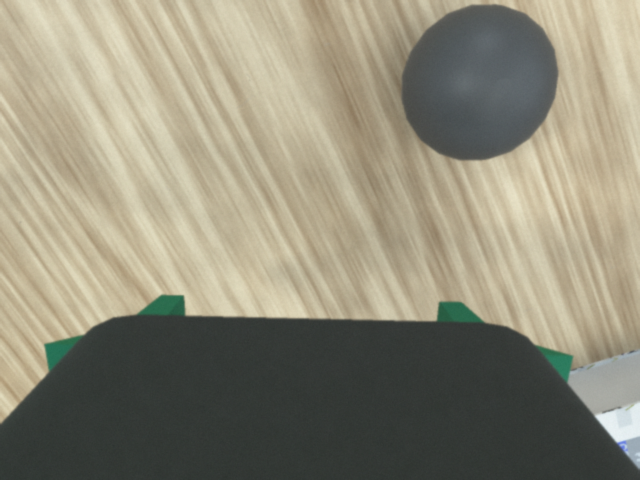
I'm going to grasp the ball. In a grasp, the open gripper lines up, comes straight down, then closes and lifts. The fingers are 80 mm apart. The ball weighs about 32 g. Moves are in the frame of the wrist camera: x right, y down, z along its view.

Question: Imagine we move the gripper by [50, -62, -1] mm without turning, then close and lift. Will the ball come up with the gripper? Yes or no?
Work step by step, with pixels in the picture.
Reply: Open fingertips: [344, 110] and [597, 117]
Their height above the table: 28 mm
Way in: clear.
The fingers overlap it by 18 mm from their tips.
Width at the pads: 44 mm
Once gripped, the pads press on it about 15° from head-on.
Weight: about 32 g
Center of mass: [475, 86], 8 mm horizontally from the middle of where it's gripped
The pads can hold that.
Answer: Yes
